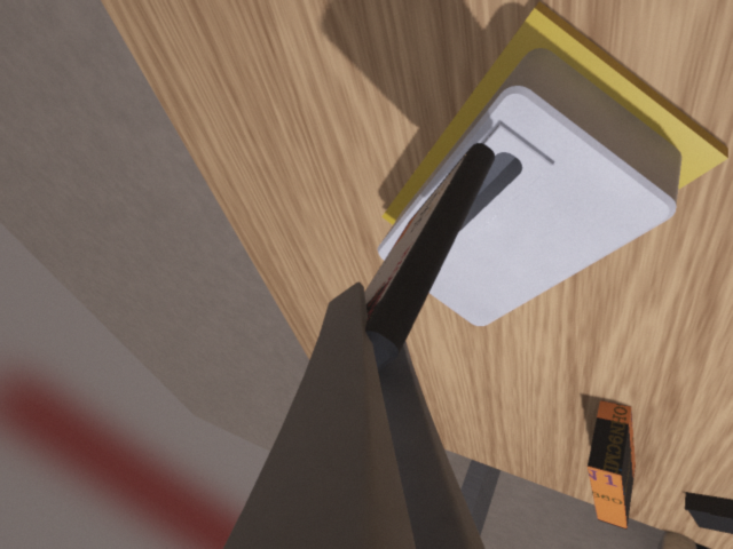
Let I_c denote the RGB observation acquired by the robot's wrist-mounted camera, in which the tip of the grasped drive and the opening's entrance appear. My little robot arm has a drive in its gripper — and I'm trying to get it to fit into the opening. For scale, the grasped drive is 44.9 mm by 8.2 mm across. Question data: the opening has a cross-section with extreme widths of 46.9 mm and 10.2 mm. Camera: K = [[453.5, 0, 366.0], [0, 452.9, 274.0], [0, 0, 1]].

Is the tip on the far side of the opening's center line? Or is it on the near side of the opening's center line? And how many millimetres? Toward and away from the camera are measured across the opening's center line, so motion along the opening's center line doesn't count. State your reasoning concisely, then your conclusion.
Tip at (448, 192), opening at (473, 198)
Gap along the axis ≈ 10.3 mm
Pushed straight in, it lands at (458, 175)
Its miss has a component of 13.7 px to the near side
Scale that way ≈ 2.24 px/mm
Offset = 13.7 / 2.24 = 6.1 mm
Final answer: near side, 6.1 mm
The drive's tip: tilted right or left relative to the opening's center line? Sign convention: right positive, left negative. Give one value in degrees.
-1
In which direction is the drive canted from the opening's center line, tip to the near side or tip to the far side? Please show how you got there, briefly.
If it were straight, the drive would be seen about 42° from end-on
It's seen about 36° from end-on
Its rear end leans 42 - 36 = 6° to the near side, so its tip points to the far side
Final answer: far side
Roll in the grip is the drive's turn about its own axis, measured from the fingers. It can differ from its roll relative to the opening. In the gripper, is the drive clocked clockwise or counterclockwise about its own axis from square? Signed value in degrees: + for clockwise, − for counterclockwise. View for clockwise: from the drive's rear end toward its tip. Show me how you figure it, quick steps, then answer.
Across its tip, its midline runs from (441, 187) to (454, 197)
Square in the fingers, that would run from (443, 185) to (452, 198)
So it's rolled about 21° counterclockwise
Final answer: -21
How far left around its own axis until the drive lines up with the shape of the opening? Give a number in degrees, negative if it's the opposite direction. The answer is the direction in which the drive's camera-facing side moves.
0
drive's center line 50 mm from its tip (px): (391, 290)
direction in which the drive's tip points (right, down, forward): [0.42, -0.64, 0.64]
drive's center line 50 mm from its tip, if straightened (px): (383, 298)
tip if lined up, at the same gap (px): (464, 216)
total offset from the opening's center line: 10.8 mm
